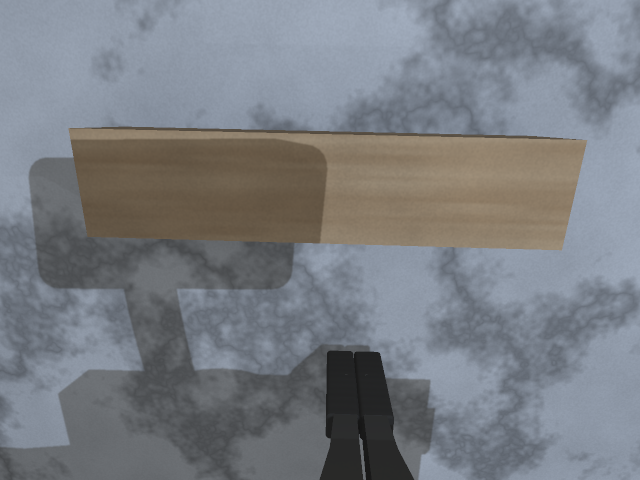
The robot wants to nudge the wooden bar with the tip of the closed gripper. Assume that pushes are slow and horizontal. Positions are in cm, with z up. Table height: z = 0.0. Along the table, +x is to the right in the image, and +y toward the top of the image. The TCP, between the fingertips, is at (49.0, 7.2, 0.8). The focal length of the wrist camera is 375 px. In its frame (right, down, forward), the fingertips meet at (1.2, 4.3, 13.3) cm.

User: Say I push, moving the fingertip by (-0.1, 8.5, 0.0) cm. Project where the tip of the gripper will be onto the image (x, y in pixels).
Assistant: (359, 105)

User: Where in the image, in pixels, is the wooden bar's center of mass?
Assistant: (323, 183)

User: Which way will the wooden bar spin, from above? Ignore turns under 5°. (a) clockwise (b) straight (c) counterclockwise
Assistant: c
